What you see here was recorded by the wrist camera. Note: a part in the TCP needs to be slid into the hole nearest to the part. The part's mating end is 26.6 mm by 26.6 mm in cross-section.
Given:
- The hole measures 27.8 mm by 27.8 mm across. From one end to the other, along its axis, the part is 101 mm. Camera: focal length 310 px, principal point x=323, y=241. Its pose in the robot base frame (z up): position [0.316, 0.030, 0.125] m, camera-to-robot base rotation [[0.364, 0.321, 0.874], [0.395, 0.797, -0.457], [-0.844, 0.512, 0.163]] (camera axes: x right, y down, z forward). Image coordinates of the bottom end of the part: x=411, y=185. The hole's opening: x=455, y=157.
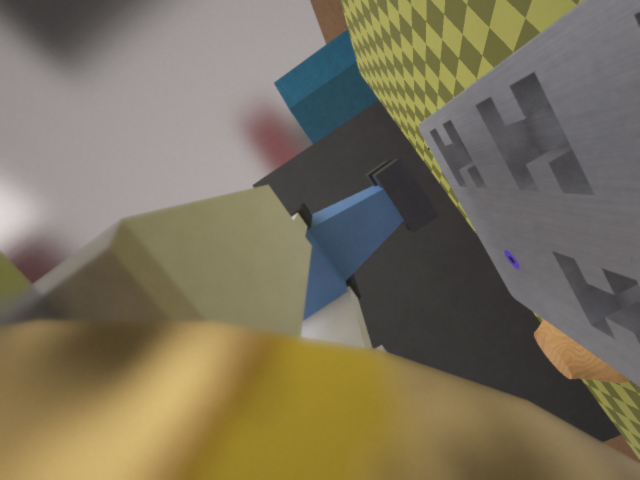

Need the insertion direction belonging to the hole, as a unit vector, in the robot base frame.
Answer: [0.00, 0.00, -1.00]
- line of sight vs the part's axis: 78°
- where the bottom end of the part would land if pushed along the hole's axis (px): x=454, y=158

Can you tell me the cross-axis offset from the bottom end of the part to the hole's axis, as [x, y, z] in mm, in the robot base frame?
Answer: [-2.3, 0.9, 0.0]

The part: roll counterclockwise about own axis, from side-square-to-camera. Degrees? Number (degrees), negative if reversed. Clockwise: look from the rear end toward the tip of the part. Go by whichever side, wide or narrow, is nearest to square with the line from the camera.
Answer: -11

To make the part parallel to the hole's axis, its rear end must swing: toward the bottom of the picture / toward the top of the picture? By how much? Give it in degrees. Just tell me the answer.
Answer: up, 3°

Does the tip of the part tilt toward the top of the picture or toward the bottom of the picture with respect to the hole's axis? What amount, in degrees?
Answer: up, 3°
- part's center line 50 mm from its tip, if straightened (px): x=310, y=246

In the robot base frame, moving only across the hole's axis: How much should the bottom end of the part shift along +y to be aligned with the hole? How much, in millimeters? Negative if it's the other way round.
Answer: 0.9
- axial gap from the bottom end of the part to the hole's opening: 19.5 mm

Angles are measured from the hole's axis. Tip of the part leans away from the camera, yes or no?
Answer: Yes

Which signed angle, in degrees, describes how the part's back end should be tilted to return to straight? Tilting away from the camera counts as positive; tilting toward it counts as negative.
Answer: +3°

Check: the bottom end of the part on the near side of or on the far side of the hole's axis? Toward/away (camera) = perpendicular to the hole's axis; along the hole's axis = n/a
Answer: far side

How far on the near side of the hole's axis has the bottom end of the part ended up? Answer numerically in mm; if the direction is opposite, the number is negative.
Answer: -2.5
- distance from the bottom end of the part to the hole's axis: 2.5 mm
